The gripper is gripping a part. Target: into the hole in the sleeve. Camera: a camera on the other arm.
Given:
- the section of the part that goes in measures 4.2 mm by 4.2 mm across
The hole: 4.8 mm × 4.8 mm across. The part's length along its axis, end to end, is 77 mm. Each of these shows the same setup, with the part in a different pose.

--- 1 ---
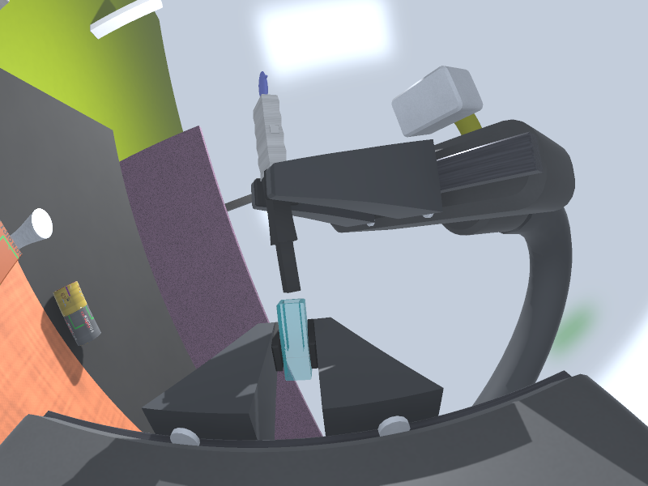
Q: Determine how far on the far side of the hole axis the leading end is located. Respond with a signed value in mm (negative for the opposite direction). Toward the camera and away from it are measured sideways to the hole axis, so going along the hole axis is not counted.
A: 2.6
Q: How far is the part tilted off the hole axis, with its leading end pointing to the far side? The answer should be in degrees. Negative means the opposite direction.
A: -4.3
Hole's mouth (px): [291, 301]
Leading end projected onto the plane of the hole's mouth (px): [292, 299]

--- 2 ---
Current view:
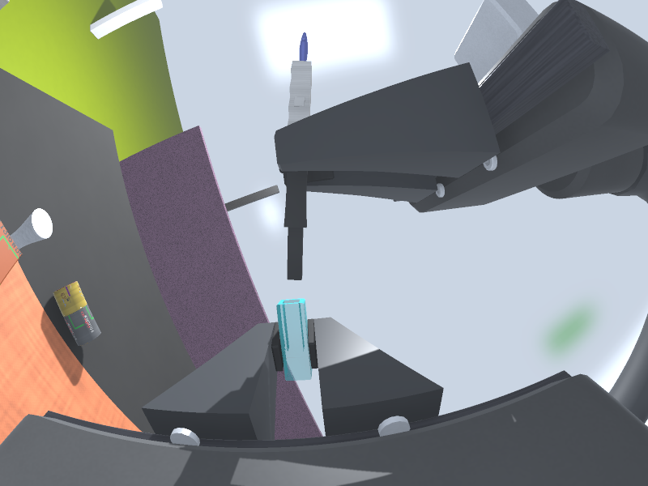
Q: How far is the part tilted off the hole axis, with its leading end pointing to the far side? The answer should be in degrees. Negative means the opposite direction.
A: 6.5
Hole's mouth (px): [291, 301]
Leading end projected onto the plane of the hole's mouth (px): [296, 300]

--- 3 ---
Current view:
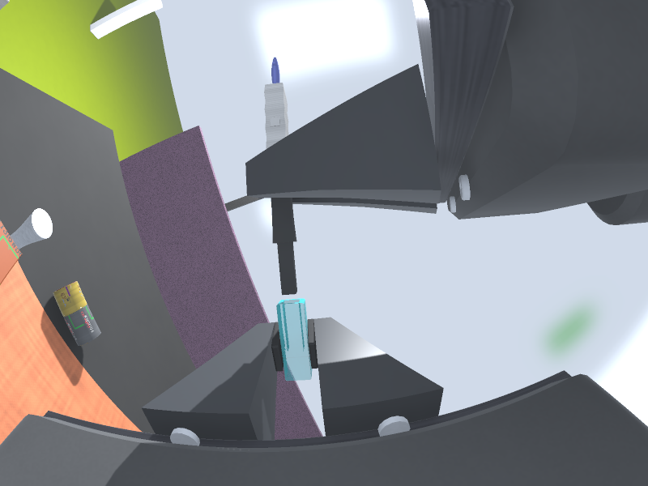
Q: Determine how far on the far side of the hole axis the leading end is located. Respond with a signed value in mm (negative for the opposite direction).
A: 0.2
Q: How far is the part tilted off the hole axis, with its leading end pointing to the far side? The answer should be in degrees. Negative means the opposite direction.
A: 0.0
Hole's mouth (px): [291, 301]
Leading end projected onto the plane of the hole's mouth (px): [290, 301]

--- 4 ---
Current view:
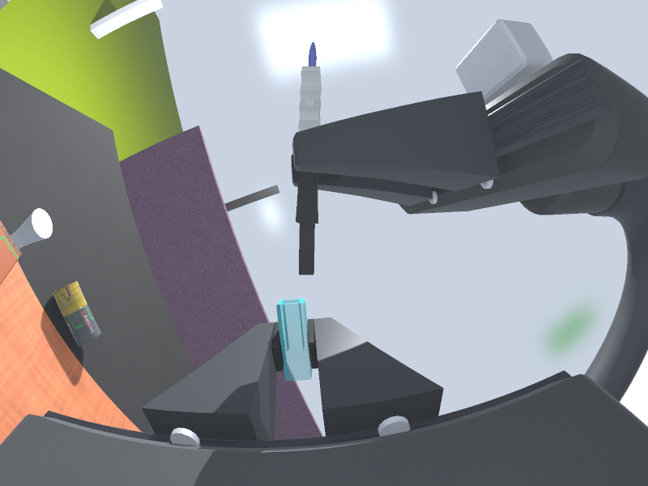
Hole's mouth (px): [291, 301]
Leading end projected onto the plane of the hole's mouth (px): [308, 300]

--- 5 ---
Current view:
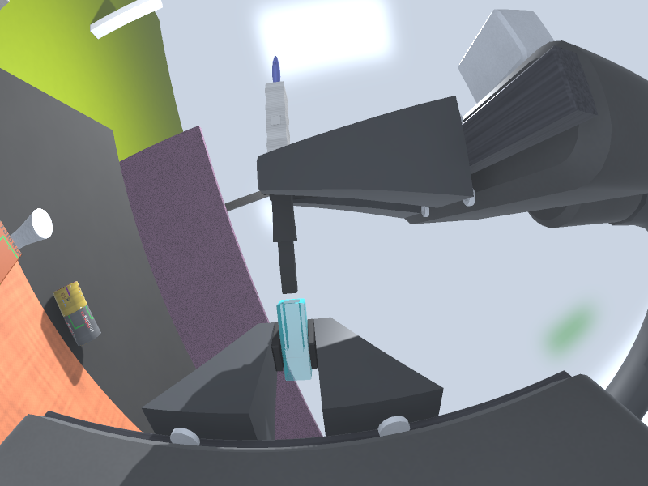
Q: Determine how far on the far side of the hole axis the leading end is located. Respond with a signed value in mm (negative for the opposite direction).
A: 0.0
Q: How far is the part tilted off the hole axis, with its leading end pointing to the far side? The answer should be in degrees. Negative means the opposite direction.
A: 0.0
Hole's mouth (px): [291, 301]
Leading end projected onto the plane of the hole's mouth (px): [291, 301]

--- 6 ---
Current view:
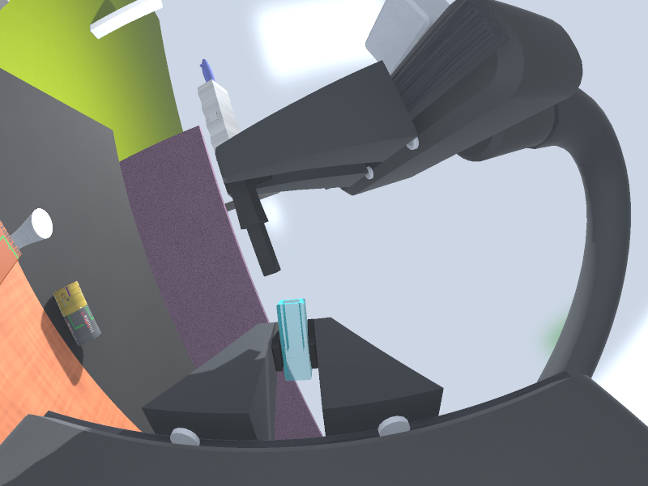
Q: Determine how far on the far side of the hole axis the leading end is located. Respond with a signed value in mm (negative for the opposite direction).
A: 0.8
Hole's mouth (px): [291, 301]
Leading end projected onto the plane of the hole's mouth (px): [275, 302]

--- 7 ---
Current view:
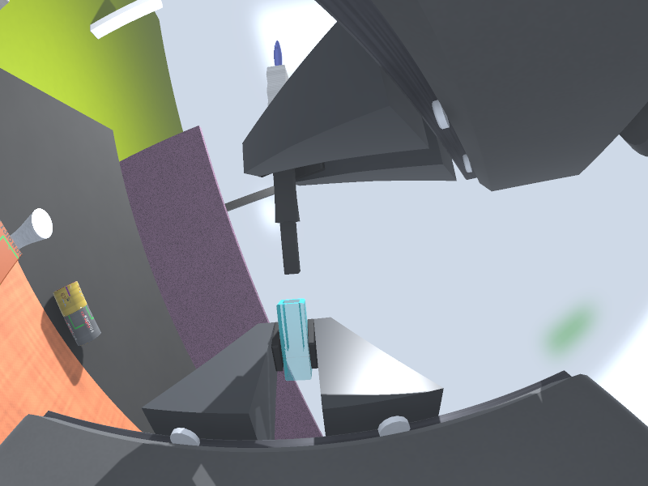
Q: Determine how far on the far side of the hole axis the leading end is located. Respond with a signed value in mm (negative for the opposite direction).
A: 0.5
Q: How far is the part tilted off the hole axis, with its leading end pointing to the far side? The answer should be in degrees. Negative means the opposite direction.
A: 1.7
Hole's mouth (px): [291, 301]
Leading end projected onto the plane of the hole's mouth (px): [295, 300]
